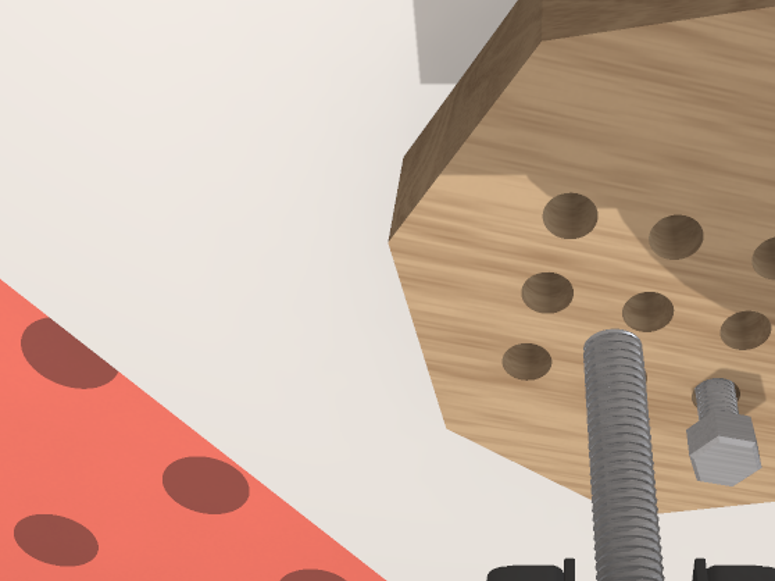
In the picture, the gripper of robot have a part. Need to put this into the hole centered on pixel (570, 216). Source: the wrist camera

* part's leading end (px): (612, 345)
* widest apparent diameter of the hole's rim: 55 px
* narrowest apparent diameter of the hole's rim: 46 px
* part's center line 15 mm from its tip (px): (622, 476)
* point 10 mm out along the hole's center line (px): (571, 262)
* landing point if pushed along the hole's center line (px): (600, 139)
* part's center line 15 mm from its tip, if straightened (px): (618, 455)
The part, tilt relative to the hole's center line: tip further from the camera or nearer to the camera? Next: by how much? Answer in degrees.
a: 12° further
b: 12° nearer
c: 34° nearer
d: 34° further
b
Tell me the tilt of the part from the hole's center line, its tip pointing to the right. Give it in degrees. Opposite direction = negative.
-1
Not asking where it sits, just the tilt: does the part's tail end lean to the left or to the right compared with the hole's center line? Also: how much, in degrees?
right, 1°
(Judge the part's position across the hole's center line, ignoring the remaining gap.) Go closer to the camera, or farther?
Farther.
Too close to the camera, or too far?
Too close.
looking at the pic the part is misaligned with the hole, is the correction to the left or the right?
to the left
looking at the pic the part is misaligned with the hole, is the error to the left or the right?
to the right
